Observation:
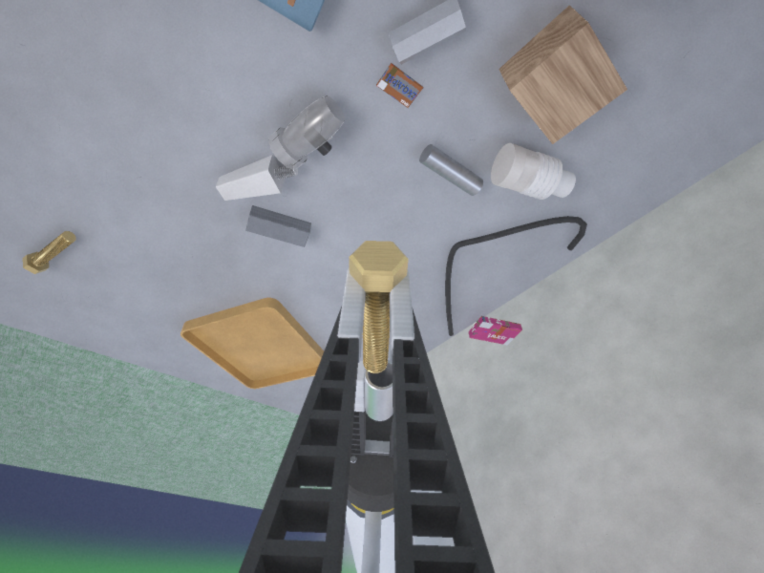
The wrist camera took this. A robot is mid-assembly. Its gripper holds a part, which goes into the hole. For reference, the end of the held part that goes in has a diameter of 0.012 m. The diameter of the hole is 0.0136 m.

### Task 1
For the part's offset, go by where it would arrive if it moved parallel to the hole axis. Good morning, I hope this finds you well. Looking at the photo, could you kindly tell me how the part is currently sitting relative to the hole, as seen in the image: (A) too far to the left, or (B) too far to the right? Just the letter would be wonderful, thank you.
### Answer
A
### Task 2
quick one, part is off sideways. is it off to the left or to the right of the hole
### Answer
to the left
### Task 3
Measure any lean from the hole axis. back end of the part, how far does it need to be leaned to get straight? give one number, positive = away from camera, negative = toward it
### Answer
-8°
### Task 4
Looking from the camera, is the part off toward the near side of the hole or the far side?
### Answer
Far side
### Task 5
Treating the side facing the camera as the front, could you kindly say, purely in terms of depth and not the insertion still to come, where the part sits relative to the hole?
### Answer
Behind it
